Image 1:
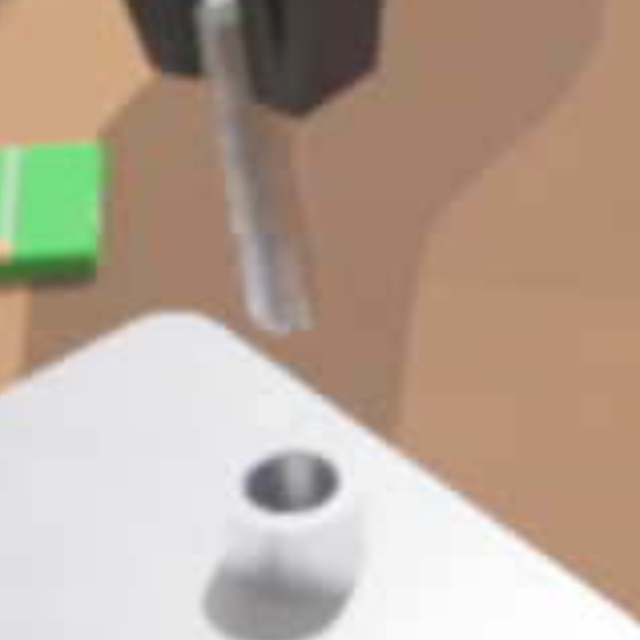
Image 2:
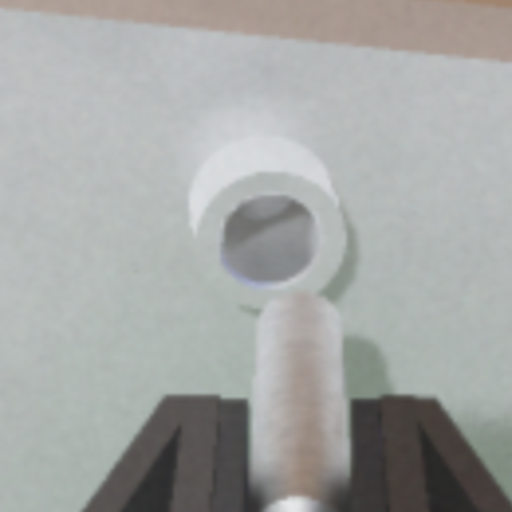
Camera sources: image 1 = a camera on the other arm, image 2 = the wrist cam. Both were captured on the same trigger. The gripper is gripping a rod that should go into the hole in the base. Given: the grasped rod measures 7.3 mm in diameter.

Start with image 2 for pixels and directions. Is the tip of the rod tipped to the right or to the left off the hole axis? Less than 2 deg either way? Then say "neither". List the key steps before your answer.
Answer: Tip at (299, 323)
20 mm back along its center line: (299, 439)
If it were straight, that would be at (328, 437)
The difference has a component of 28.3 px to the left
At about 13.07 px/mm, that's 28.3 / 13.07 = 2.2 mm
Its back end leans asin(2.2 / 20) = 6° that way, so its tip points to the right
Answer: Right

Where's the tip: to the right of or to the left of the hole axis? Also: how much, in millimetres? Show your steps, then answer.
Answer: Tip at (299, 323), hole at (270, 241)
Gap along the axis ≈ 20.5 mm
Pushed straight in, it lands at (276, 230)
Its miss has a component of 7.8 px to the right
Scale that way ≈ 10.4 px/mm
Offset = 7.8 / 10.4 = 0.8 mm
Answer: Right, 0.8 mm

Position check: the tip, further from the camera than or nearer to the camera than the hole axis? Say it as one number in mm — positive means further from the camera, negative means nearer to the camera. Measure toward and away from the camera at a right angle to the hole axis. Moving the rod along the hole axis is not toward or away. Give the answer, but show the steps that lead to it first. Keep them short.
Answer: Image 2: tip at (299, 323), hole at (270, 241)
Image 1: tip at (289, 315), hole at (291, 481)
Let g be the gap along the axis, d the offset away from image 2's camera, and s the offset to the right in image 2
s ≈ 0.7 mm
In image 2 it looks 7.5 mm out along the axis: 0.41 g + 0.91 d = 7.5
In image 1 it looks 15.9 mm out along the axis: 0.76 g - 0.54 d - 0.36 s = 15.9
Solving: g = 20.5 mm, d = -1.0 mm
Answer: -1.0
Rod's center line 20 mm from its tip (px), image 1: (257, 138)
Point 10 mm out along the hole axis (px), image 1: (284, 404)
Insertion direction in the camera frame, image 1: [0.03, 0.81, 0.59]
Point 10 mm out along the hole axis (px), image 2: (281, 284)
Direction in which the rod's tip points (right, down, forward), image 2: [0.01, -0.42, 0.91]
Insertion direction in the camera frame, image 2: [-0.10, -0.41, 0.91]
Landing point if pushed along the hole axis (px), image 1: (302, 478)
